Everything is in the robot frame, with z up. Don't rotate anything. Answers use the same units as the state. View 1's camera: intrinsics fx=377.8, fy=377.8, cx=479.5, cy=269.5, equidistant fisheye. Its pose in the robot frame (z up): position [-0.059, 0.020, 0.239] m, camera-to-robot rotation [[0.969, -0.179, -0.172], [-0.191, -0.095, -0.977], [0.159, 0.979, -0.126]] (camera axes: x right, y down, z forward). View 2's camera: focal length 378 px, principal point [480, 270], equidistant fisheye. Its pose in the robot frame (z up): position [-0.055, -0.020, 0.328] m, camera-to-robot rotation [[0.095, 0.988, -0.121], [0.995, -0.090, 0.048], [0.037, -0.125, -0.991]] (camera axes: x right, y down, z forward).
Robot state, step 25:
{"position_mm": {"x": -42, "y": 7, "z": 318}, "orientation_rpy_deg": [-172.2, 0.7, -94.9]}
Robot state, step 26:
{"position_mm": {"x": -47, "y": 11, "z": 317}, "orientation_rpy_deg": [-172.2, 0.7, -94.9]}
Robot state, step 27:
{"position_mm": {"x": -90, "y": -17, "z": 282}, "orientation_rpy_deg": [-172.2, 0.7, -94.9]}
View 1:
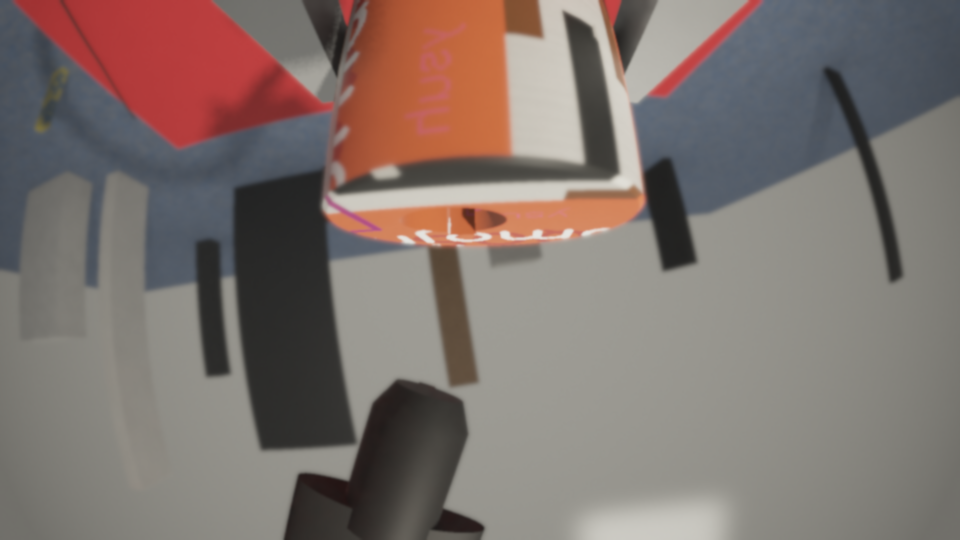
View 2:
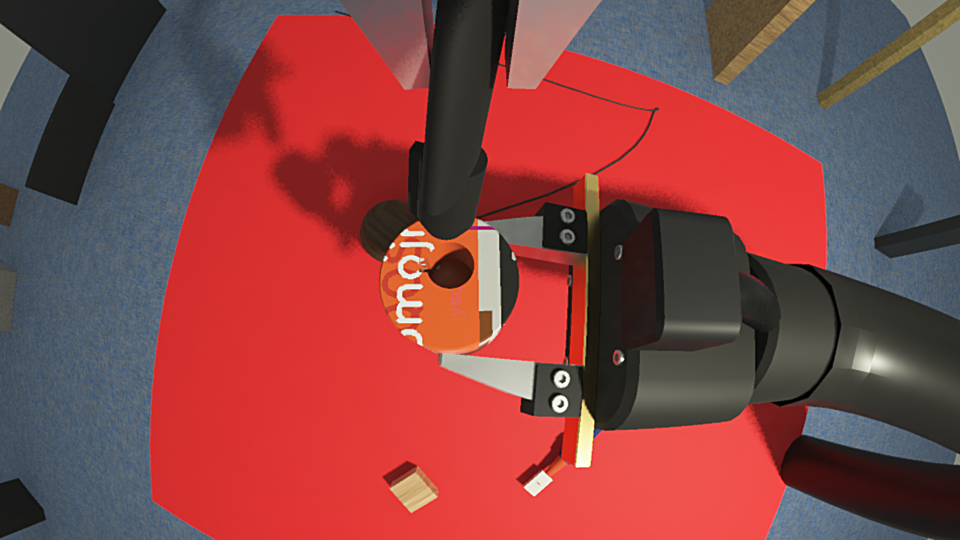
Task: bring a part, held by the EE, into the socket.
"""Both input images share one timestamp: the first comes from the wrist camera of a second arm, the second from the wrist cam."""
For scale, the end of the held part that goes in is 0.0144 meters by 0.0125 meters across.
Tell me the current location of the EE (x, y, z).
{"x": -90, "y": -17, "z": 282}

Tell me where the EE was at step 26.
{"x": -47, "y": 11, "z": 317}

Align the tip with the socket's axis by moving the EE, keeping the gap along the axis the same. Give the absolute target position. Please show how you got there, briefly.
Now at {"x": -90, "y": -17, "z": 282}
Move by {"x": 3, "y": 0, "z": 0}
x: -90 + 3 = -87
y: -17 + 0 = -17
z: 282 + 0 = 282
=> {"x": -87, "y": -17, "z": 282}
